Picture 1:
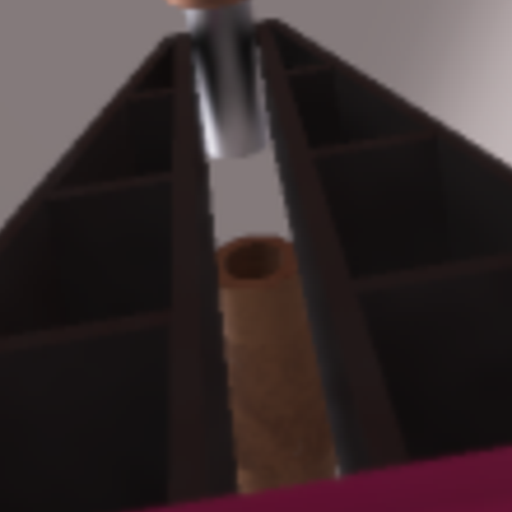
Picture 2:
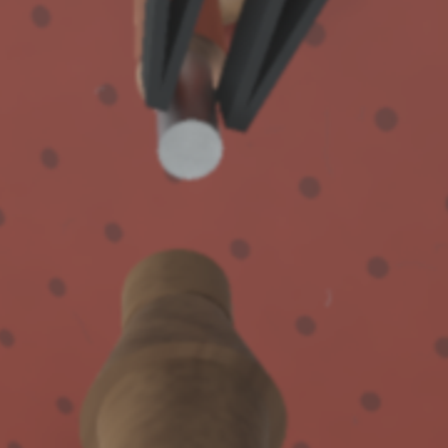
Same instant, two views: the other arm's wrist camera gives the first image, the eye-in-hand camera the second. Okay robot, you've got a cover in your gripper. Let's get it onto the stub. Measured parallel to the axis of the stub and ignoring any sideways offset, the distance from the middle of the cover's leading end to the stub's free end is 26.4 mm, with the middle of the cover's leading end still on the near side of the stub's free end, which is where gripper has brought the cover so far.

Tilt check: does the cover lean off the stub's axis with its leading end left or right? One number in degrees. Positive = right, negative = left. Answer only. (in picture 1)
+1

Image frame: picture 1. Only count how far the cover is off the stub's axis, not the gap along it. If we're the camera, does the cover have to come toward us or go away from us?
toward us

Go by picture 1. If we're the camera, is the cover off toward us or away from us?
away from us
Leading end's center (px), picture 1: (253, 260)
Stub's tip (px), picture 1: (238, 141)
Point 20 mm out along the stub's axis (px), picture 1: (256, 258)
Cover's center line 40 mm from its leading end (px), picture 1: (281, 461)
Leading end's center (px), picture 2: (176, 294)
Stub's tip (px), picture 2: (190, 150)
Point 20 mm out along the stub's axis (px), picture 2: (196, 218)
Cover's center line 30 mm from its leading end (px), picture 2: (183, 427)
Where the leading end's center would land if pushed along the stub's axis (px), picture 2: (170, 199)
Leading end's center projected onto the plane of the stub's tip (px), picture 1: (231, 113)
